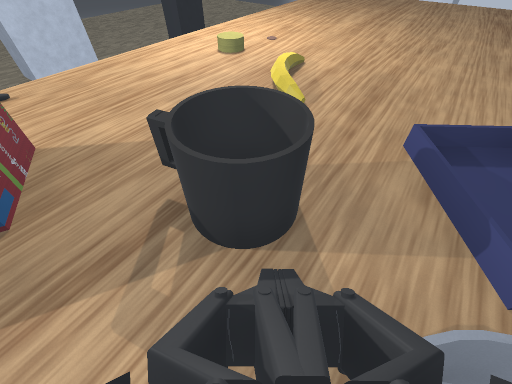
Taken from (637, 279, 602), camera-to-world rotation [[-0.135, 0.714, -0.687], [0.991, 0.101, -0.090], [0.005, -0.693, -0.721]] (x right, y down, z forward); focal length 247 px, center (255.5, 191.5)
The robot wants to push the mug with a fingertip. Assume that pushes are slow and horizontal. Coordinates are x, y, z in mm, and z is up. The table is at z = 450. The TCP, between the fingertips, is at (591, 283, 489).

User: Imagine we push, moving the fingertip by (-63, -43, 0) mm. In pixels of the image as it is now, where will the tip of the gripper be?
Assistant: (218, 186)

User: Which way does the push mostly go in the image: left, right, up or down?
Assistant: up

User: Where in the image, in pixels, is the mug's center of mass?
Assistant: (236, 171)

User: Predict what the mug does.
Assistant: It slides, and turns clockwise by about 10° (seen from above).
